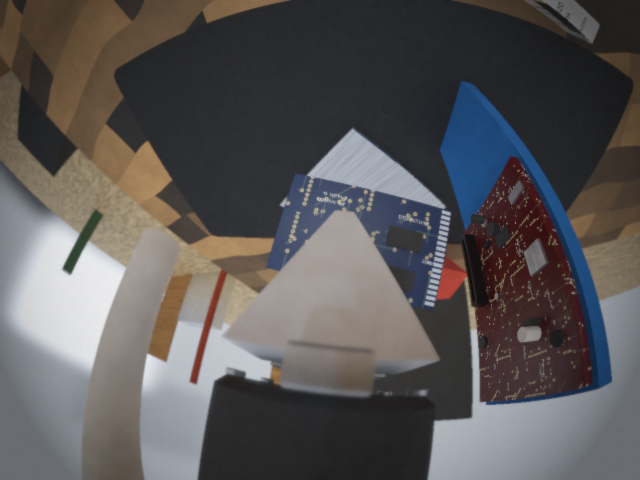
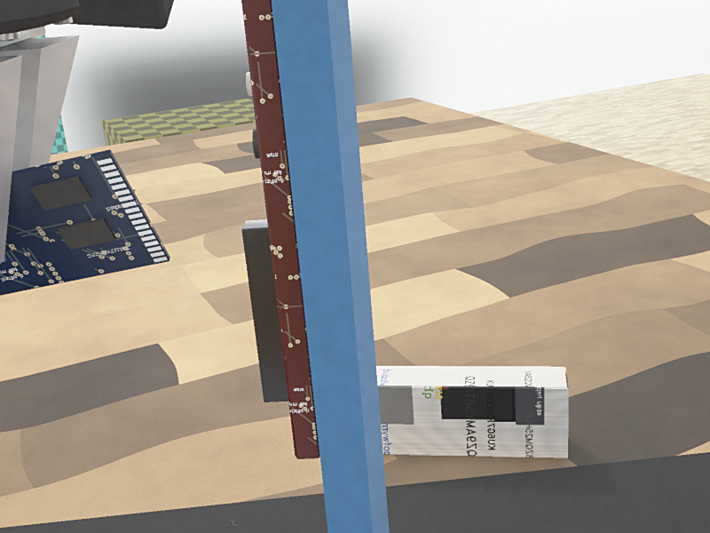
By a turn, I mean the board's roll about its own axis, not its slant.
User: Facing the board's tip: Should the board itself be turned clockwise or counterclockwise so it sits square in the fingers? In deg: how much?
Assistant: clockwise, 24 degrees

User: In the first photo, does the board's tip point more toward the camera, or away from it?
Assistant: away

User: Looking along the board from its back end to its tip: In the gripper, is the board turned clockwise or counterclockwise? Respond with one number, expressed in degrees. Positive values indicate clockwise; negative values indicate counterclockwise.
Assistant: 24
